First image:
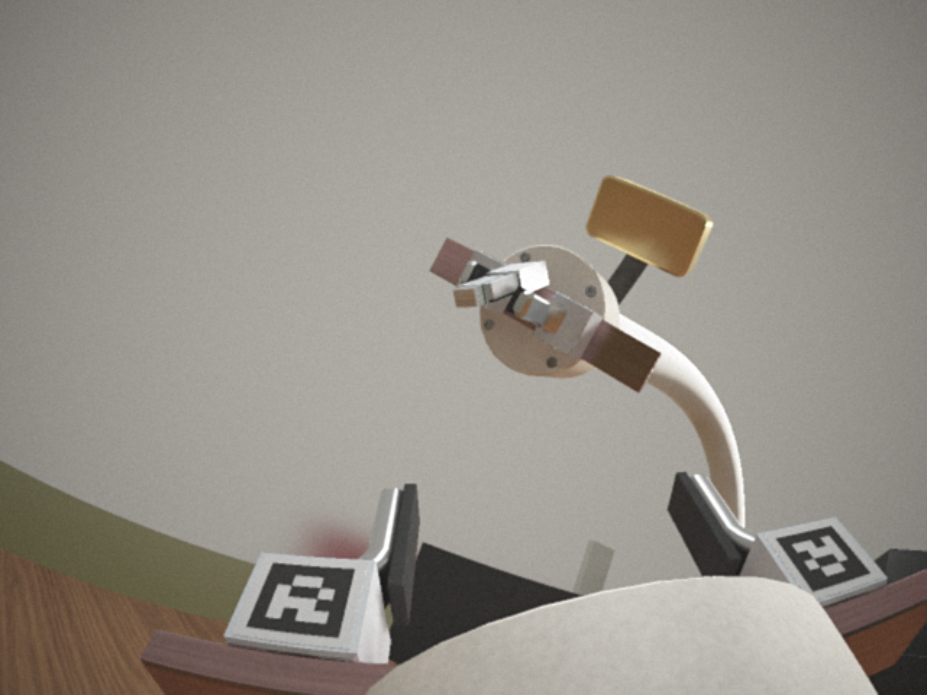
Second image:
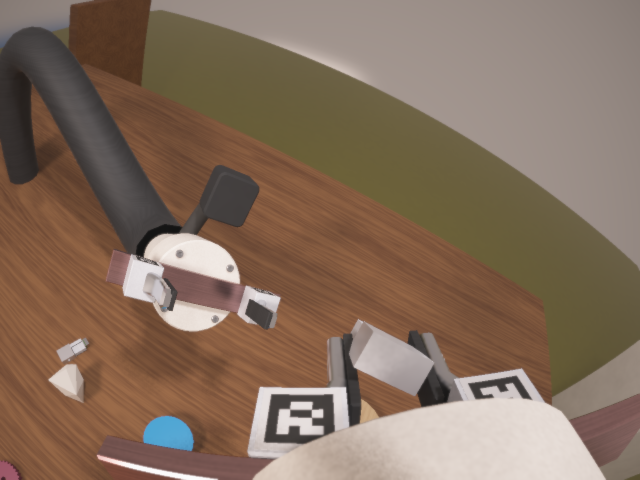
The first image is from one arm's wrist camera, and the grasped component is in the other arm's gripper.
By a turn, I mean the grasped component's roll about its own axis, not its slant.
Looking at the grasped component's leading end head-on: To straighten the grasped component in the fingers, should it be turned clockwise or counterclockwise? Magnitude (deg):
Clockwise, 30°

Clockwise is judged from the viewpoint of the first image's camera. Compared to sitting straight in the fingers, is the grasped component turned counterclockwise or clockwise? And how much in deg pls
Counterclockwise, 30°

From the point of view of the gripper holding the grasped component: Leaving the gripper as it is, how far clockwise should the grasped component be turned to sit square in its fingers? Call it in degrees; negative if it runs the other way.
-30
